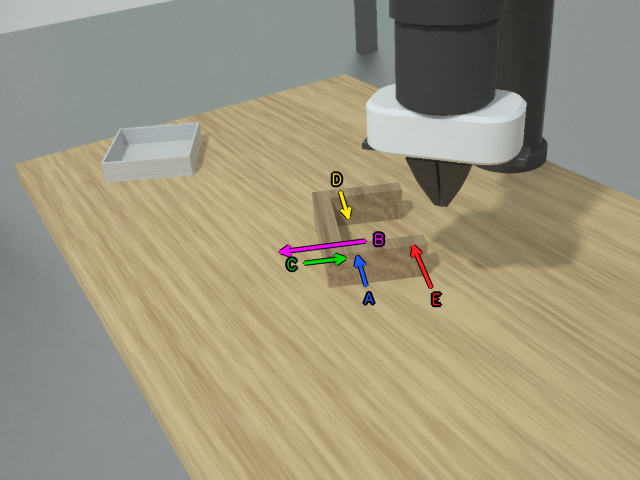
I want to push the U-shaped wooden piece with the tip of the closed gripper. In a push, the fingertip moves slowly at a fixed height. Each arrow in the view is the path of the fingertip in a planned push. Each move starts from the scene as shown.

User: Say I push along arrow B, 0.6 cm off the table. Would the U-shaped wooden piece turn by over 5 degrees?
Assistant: No

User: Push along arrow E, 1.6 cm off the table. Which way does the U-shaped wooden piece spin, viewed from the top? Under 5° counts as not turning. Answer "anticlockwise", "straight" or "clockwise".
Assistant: anticlockwise

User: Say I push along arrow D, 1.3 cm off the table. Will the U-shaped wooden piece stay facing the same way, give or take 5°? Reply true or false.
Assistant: true
